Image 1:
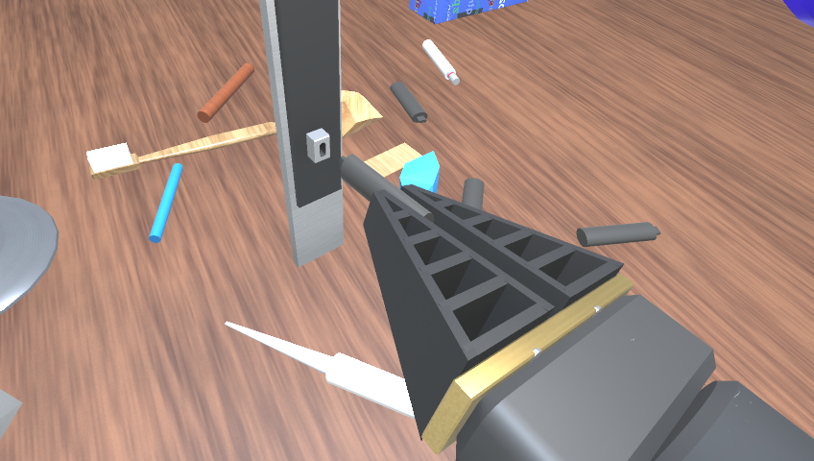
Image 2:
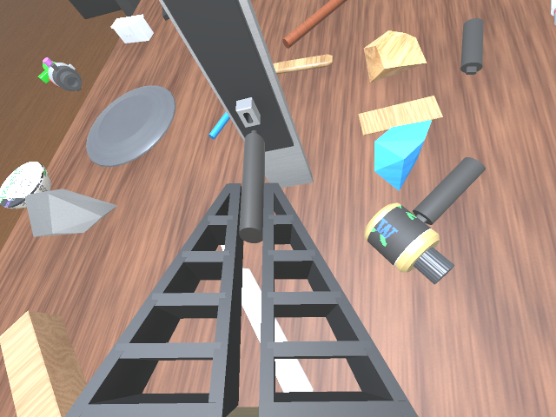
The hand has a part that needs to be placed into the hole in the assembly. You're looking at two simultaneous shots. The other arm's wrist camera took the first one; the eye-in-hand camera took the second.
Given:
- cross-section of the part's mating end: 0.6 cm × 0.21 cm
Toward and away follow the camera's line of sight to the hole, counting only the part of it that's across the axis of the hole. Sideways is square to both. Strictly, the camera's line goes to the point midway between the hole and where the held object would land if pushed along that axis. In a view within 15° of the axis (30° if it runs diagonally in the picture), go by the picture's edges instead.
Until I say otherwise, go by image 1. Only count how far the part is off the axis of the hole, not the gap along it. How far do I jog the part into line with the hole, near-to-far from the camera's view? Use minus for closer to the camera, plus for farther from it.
-2.9 mm
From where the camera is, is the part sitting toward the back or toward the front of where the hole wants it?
back
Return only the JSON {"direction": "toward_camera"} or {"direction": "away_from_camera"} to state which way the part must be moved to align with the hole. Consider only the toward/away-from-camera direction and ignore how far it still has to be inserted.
{"direction": "toward_camera"}
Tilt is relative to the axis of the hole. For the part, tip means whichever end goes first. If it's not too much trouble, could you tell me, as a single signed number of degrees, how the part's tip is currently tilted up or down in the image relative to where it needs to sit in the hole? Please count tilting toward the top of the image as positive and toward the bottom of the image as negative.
-3°
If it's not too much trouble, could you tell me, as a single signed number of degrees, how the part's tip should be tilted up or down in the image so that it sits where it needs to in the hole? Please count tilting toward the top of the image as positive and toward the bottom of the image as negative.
+3°
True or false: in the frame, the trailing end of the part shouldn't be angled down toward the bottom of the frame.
False
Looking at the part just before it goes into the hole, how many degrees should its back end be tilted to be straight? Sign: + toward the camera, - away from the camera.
-2°
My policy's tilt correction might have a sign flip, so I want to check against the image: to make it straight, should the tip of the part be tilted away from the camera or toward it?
The tip should be tilted toward the camera.
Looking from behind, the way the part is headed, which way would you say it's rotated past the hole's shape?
Clockwise.
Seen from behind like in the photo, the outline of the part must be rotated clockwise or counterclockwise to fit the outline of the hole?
counterclockwise
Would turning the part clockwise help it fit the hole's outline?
No.
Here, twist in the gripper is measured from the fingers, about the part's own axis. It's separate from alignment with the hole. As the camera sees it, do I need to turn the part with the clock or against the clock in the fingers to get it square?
with
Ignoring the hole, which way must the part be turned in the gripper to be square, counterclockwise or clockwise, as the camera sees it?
It must be turned clockwise in the gripper.
